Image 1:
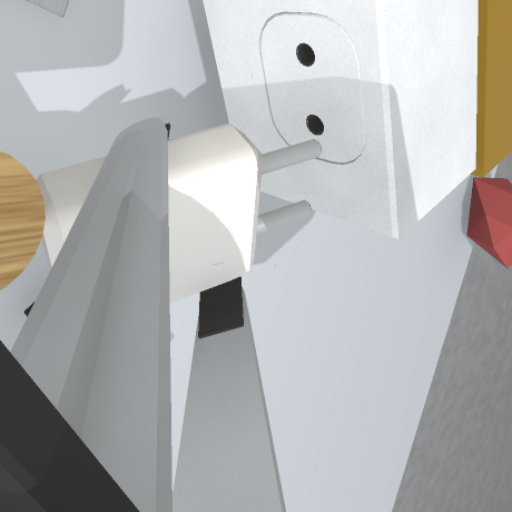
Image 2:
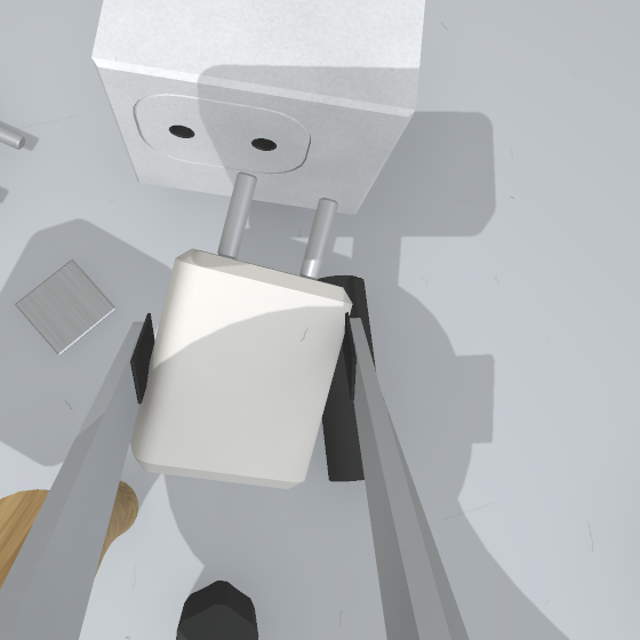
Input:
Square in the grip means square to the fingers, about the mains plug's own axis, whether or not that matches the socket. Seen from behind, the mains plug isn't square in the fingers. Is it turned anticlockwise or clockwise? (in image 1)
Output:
clockwise
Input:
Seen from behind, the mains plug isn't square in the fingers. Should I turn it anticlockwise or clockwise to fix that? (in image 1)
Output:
anticlockwise
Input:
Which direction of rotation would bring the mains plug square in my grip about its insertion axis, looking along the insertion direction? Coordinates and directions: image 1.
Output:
Counterclockwise
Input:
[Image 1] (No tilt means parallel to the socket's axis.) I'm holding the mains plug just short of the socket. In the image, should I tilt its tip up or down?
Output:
Up
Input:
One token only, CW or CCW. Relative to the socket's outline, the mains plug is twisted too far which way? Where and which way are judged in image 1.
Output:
CW
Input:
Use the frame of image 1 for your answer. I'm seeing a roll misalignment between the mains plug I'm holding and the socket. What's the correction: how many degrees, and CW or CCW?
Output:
16° CCW
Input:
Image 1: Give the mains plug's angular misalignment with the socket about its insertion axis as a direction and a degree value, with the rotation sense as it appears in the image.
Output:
clockwise 16 deg
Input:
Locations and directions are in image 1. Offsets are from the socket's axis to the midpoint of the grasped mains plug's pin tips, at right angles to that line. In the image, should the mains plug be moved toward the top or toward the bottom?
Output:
Top
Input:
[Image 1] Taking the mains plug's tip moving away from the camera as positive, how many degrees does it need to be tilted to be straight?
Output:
10°
